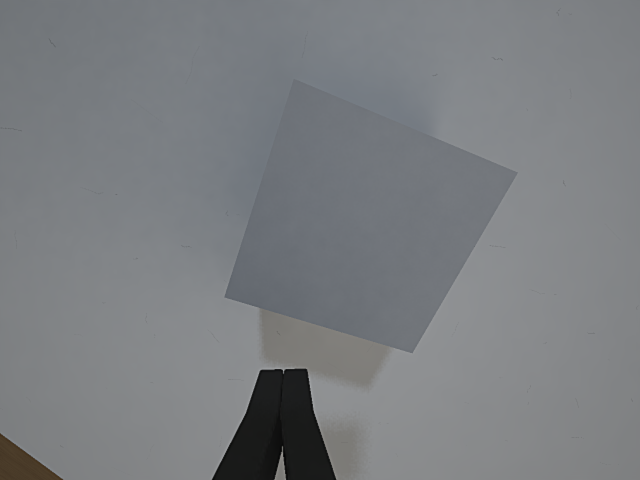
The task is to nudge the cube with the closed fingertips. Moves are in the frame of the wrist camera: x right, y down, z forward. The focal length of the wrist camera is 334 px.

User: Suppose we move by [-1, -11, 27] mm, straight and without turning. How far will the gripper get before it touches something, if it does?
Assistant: All the way

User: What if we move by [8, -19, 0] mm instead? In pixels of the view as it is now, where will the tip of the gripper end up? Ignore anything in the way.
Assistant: [305, 339]
